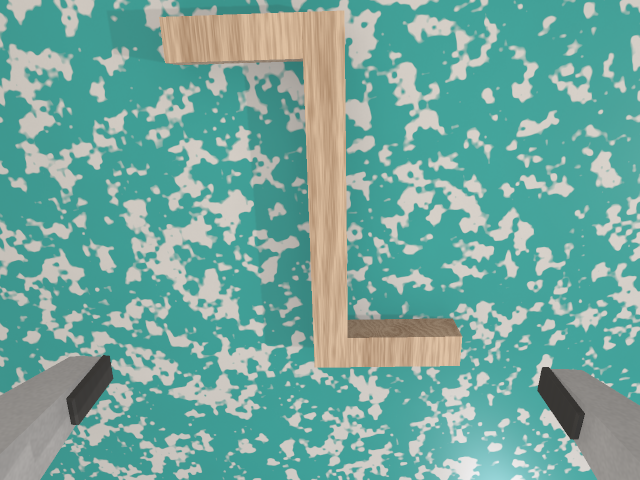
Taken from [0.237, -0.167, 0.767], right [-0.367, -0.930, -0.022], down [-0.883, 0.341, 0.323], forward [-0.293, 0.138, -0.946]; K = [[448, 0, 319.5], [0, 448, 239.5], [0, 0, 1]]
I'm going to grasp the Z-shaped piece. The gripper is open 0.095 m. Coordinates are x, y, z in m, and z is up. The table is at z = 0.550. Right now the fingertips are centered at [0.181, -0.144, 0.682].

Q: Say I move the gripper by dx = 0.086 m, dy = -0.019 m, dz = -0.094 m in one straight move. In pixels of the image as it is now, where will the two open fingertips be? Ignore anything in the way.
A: [157, 5] and [421, 9]

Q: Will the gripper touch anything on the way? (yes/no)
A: no

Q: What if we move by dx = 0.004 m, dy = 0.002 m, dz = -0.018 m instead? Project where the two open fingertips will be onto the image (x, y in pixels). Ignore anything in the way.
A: [129, 314] and [498, 323]

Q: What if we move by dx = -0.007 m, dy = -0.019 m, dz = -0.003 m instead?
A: [207, 359] and [626, 370]
